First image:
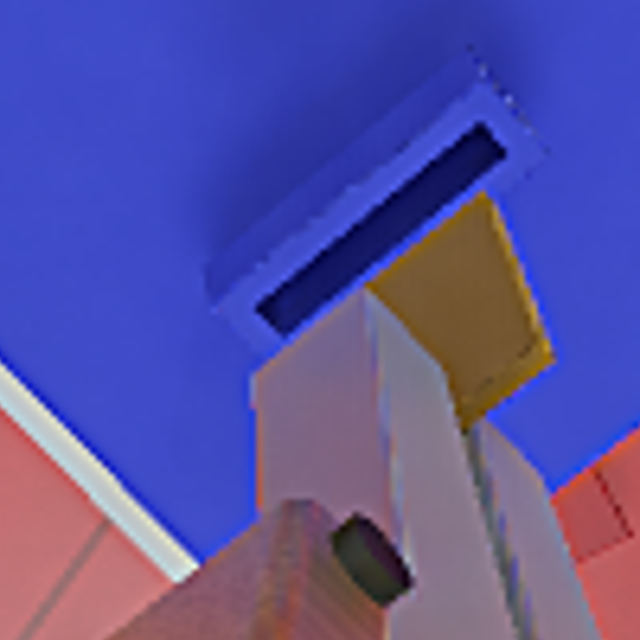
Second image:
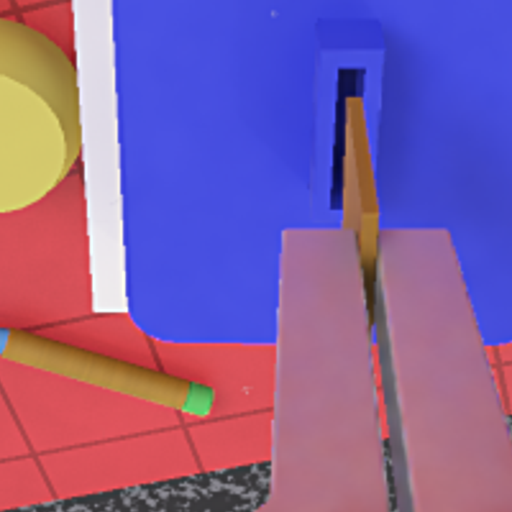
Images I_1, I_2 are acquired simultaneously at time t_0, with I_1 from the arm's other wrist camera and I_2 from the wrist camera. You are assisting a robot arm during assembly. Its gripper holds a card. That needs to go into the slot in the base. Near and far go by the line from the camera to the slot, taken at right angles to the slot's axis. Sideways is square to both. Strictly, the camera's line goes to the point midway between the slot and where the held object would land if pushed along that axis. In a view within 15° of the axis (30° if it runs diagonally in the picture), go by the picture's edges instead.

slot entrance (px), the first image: (379, 232)
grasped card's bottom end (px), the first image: (378, 286)
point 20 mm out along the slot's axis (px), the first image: (412, 308)
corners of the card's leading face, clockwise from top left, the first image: (263, 364), (482, 188), (497, 206), (279, 381)
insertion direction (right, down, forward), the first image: [-0.04, -0.40, 0.92]
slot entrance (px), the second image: (347, 141)
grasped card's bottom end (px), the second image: (351, 168)
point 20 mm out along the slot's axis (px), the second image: (355, 216)
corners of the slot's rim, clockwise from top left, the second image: (338, 67), (365, 67), (355, 210), (329, 210)
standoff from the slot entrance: 10.7 mm
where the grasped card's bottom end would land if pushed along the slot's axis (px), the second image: (347, 130)
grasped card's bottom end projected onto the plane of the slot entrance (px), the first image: (363, 247)

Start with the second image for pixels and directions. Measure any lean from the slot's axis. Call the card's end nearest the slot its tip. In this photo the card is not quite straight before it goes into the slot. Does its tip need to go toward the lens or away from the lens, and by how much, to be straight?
Toward the lens, 4°

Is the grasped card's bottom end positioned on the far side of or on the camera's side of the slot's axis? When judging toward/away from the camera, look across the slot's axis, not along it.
camera's side

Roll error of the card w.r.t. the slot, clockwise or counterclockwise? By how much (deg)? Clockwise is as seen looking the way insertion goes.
counterclockwise, 1°
